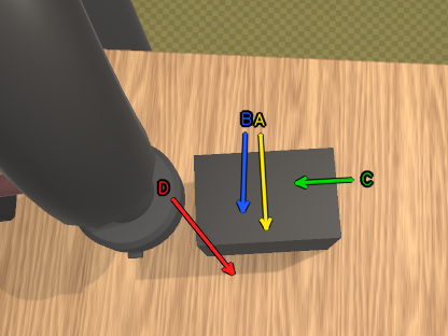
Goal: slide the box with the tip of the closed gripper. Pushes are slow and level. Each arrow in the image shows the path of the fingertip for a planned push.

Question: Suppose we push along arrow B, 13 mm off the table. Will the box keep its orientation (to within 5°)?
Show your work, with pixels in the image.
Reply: The push goes from [245, 133] to [242, 210].
In the image, it goes mostly down.
The center of mass is at [265, 206]. Projected to the push's height, it's at [265, 212].
The push's line passes left of the center of mass.
Pushing down, left of the center of mass, turns it counterclockwise.
Answer: No
